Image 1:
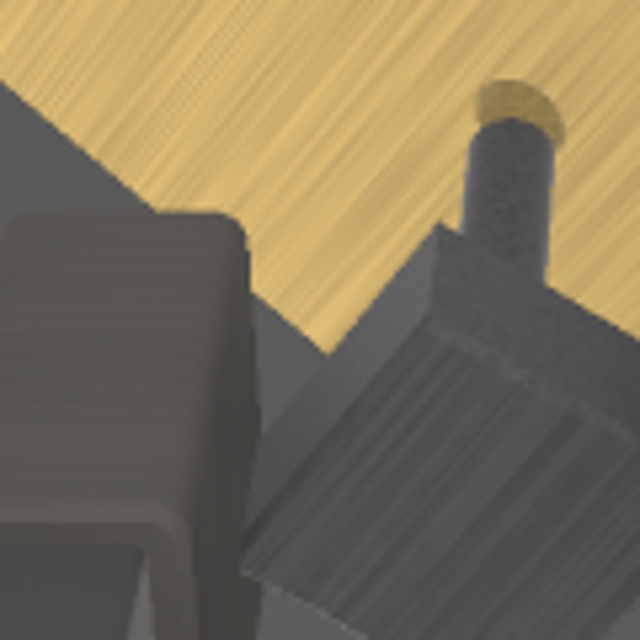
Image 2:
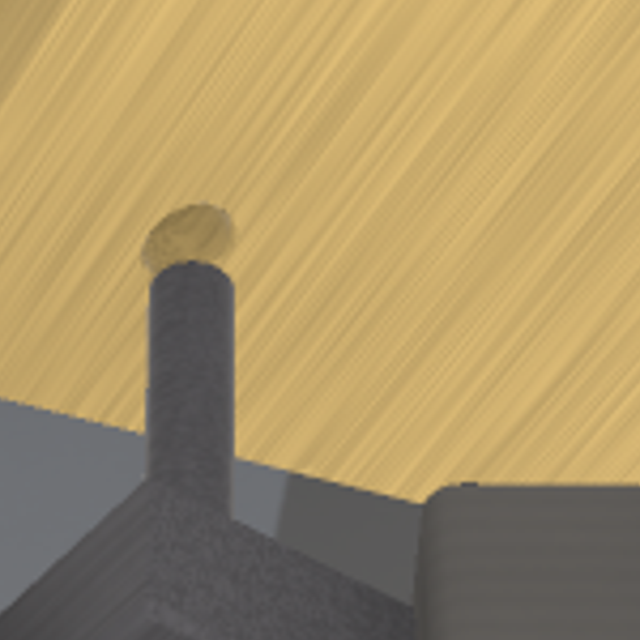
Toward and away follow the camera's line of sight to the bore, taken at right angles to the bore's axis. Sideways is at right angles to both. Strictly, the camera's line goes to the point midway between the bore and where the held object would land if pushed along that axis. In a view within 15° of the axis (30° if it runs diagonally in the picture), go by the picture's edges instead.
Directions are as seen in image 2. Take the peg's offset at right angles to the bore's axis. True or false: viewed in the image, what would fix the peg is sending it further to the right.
True

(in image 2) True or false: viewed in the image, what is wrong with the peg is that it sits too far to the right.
False

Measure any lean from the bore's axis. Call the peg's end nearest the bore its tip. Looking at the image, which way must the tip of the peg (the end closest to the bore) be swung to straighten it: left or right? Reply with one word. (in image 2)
left
